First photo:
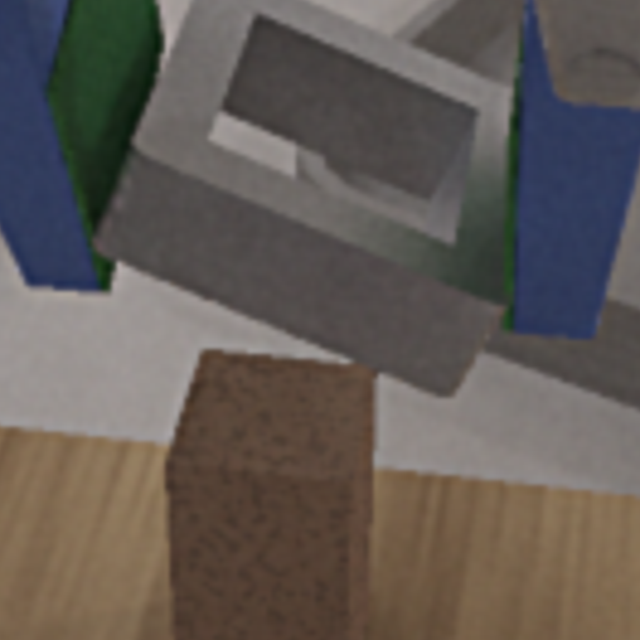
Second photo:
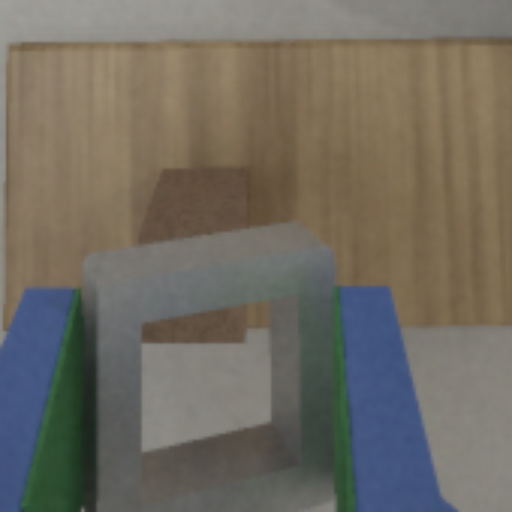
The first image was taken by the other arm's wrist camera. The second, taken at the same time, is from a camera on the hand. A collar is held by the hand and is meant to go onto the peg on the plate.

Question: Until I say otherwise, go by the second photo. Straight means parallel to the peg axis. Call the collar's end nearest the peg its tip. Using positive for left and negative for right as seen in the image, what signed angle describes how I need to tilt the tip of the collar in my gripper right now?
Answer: -21°
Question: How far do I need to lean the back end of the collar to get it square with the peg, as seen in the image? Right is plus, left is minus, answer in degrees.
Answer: -21°
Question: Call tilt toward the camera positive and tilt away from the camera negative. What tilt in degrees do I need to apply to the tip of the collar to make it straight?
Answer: +5°
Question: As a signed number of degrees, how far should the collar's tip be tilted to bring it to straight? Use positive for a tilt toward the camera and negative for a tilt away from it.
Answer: +5°
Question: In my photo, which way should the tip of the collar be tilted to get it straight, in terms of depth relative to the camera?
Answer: Toward the camera
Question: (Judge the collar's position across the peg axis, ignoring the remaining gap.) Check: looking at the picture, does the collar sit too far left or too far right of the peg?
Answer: Too far right
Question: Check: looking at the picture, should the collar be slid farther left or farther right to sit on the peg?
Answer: Farther left
